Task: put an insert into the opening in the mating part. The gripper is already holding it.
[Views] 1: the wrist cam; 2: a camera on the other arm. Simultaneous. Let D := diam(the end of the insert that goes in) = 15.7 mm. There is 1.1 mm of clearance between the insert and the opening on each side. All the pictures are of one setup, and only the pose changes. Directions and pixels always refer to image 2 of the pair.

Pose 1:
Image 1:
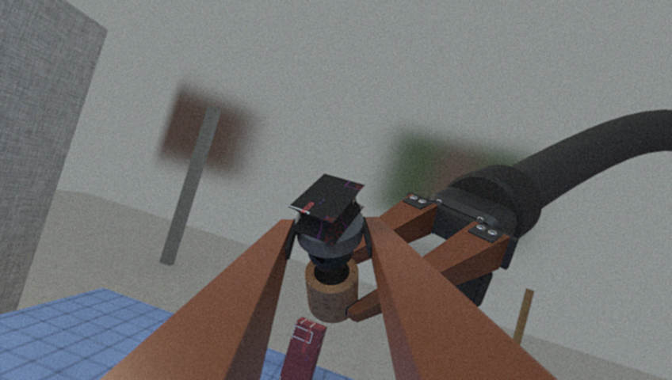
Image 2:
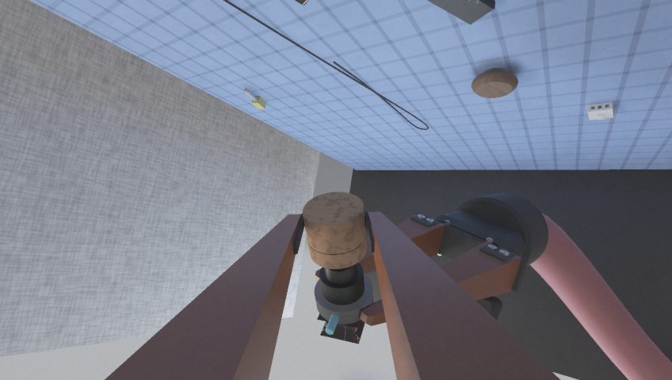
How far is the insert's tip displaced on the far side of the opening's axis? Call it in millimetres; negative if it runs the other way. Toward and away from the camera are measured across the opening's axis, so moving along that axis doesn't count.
0.0
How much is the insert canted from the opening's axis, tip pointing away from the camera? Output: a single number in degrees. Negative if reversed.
0
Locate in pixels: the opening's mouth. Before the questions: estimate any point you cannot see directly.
(338, 249)
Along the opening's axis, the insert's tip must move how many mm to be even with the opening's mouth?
6.5 mm

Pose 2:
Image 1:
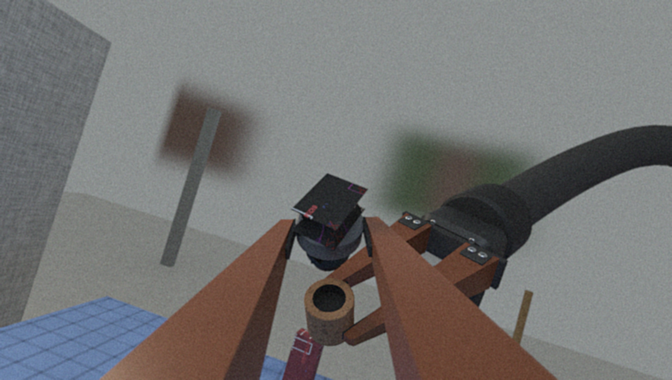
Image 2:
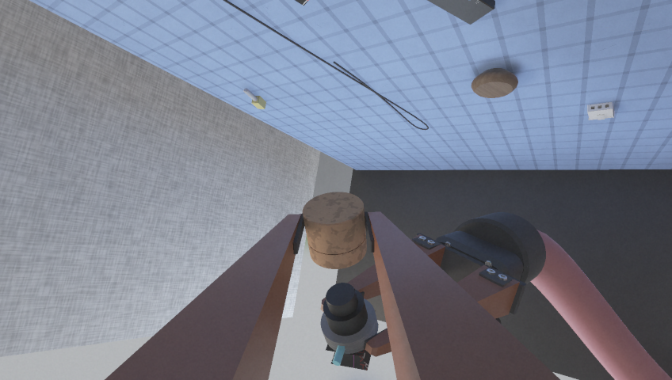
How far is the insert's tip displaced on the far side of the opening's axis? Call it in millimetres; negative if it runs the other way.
-1.6
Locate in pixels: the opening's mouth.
(338, 249)
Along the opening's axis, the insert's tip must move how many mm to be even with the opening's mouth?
26.6 mm

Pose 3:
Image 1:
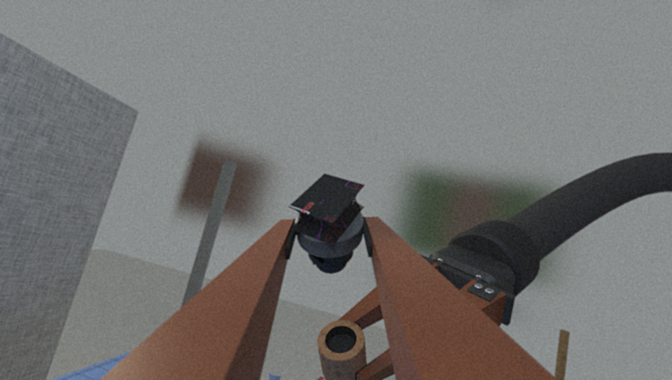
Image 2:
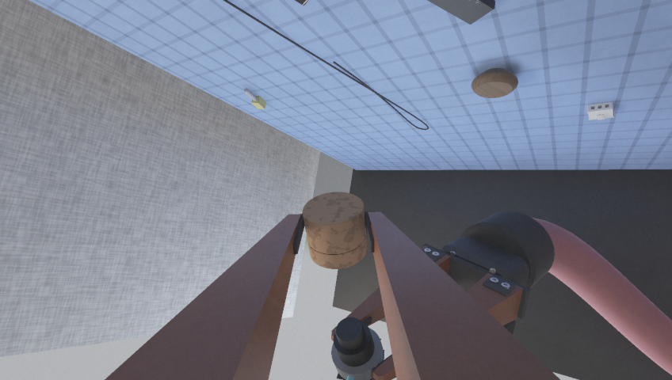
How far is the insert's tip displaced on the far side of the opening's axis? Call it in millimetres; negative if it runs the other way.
-0.3
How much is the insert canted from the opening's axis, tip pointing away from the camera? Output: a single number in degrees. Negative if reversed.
-1
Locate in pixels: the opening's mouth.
(338, 249)
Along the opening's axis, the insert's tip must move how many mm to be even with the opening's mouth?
55.2 mm

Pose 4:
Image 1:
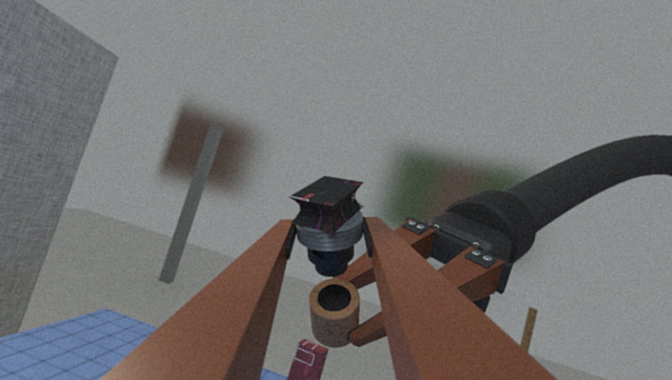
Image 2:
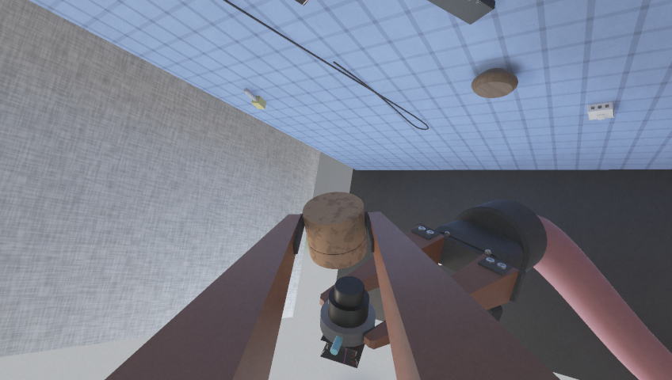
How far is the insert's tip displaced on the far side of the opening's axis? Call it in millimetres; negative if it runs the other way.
3.4
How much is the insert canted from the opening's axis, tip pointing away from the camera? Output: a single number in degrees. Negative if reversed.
6
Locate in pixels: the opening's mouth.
(338, 249)
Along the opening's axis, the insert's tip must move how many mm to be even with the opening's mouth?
26.6 mm

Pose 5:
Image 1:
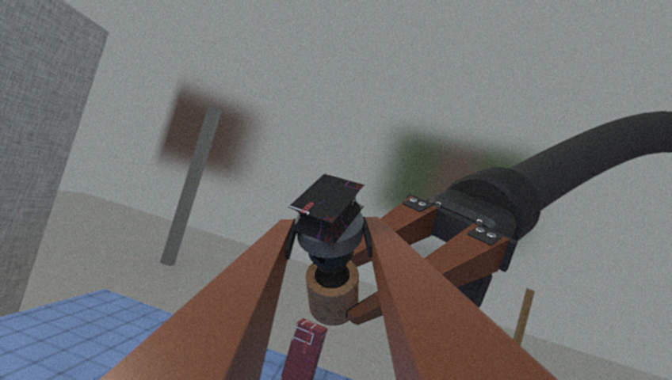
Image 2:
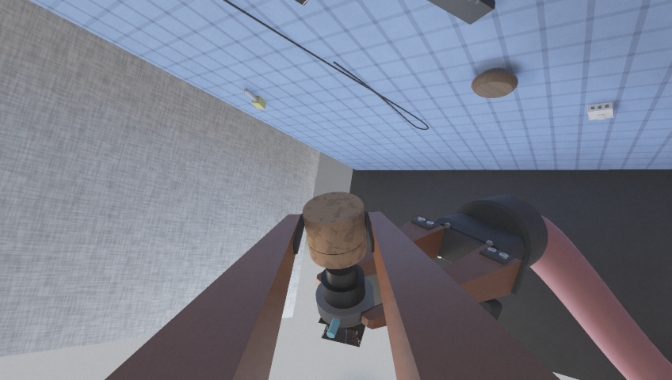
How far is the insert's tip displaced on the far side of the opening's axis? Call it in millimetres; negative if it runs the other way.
0.2
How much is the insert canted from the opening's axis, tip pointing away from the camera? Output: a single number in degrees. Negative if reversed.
0
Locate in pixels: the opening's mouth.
(338, 249)
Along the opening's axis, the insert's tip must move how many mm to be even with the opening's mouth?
9.4 mm
